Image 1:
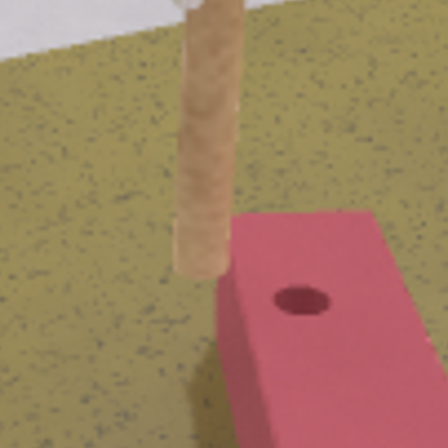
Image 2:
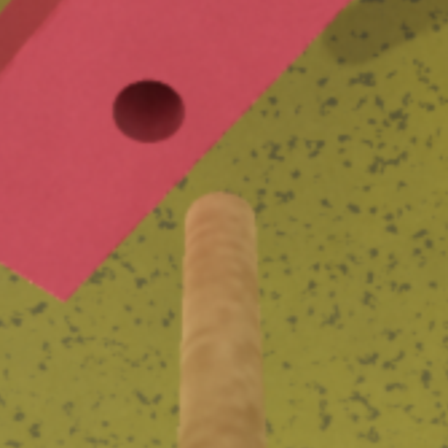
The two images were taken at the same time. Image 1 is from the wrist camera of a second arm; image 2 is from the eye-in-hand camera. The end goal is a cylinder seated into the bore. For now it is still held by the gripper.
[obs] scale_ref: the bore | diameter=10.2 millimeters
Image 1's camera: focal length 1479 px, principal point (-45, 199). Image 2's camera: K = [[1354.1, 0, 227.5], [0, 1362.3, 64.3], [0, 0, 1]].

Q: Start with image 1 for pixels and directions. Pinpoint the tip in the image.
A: (199, 265)
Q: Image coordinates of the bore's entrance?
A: (301, 300)
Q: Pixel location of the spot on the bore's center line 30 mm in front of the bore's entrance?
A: (310, 148)
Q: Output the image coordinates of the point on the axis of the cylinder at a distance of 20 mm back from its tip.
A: (205, 166)
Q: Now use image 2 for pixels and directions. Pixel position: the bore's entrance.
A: (148, 111)
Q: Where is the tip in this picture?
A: (220, 221)
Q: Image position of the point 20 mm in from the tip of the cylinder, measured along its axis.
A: (221, 307)
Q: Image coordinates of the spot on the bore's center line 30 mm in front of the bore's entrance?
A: (142, 239)
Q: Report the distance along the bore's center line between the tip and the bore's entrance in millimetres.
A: 5 mm
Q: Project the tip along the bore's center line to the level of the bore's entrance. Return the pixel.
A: (219, 203)
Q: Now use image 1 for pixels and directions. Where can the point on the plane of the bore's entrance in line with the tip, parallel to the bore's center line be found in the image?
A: (199, 287)
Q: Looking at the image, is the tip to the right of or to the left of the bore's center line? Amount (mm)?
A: 18 mm left
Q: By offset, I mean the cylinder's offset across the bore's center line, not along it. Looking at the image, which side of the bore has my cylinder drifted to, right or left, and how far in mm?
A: Left, 18 mm
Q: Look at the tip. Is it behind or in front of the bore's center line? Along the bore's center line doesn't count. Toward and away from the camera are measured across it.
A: behind
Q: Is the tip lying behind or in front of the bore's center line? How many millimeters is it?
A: 3 mm behind
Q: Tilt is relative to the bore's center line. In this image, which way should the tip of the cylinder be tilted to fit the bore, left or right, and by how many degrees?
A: Right, 2 degrees
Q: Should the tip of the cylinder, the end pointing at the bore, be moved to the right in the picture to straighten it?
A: Yes
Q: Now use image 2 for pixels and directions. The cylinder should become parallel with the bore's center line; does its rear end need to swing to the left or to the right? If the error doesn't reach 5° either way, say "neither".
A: neither
